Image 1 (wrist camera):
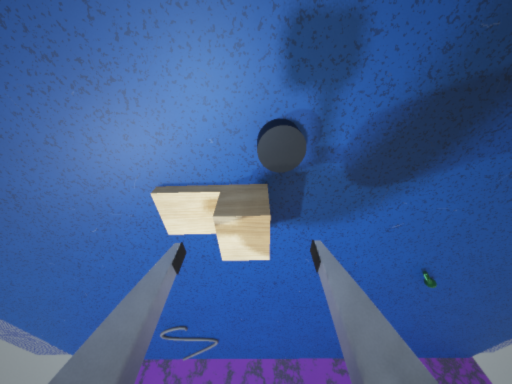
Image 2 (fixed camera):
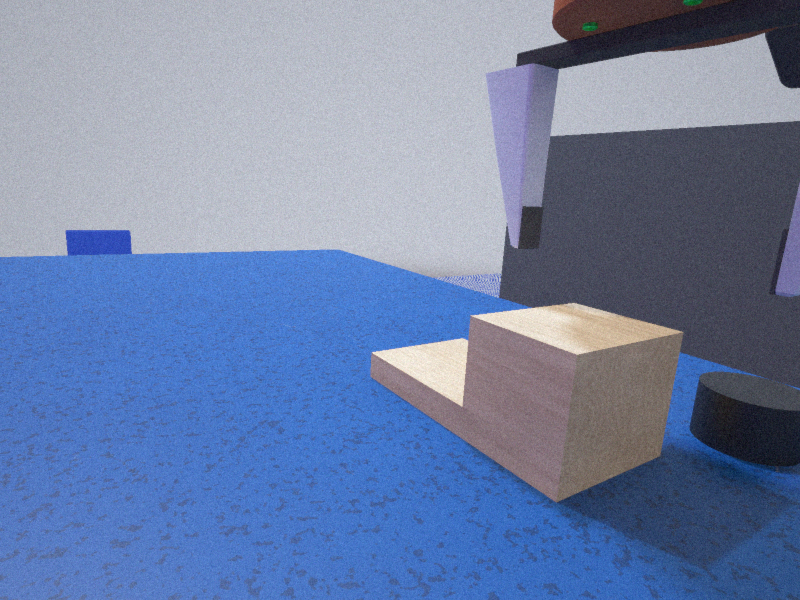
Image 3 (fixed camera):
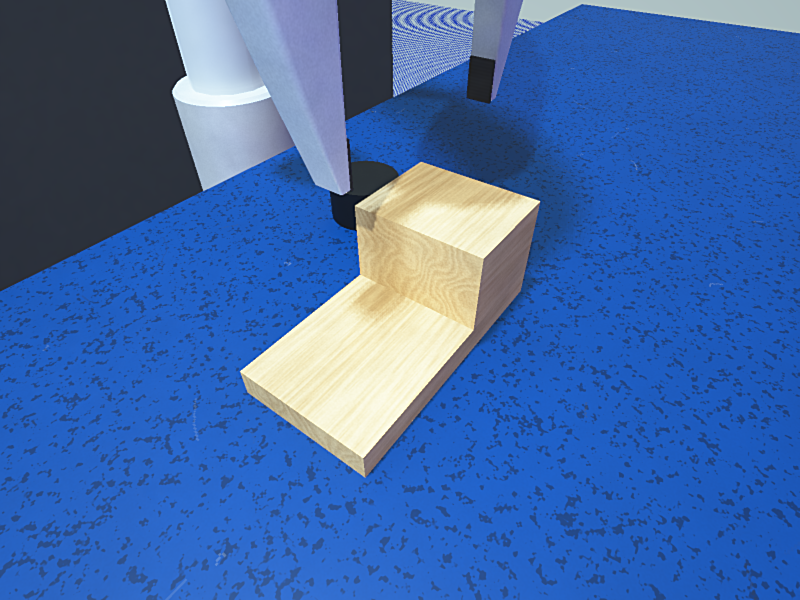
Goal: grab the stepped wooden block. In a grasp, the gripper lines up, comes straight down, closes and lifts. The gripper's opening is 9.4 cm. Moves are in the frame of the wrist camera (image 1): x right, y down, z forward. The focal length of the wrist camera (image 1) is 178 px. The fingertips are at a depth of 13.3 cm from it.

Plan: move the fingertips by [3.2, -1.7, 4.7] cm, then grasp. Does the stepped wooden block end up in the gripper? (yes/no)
no

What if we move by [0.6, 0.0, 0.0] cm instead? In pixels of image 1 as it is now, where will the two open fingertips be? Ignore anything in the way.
[192, 247] and [318, 244]

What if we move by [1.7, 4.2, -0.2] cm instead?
[206, 305] and [334, 303]

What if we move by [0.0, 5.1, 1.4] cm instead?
[191, 303] and [305, 301]

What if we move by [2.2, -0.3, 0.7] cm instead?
[216, 241] and [336, 238]

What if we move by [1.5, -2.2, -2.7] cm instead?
[191, 224] and [351, 221]

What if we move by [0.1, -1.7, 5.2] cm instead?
[205, 215] and [295, 213]

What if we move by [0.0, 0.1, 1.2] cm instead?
[190, 244] and [306, 242]
